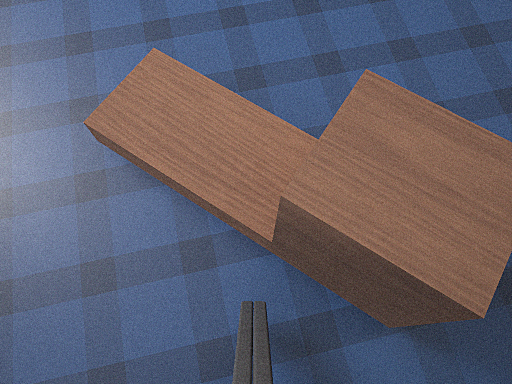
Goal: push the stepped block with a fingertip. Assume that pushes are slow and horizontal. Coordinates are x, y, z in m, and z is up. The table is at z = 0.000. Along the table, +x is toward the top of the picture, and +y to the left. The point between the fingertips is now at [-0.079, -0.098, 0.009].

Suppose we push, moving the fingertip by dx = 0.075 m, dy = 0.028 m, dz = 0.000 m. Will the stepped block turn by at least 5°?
Yes

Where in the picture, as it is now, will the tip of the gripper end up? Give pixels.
[195, 146]

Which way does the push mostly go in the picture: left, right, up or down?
up

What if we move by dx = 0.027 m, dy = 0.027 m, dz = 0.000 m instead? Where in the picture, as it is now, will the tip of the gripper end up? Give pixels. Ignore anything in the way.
[192, 244]
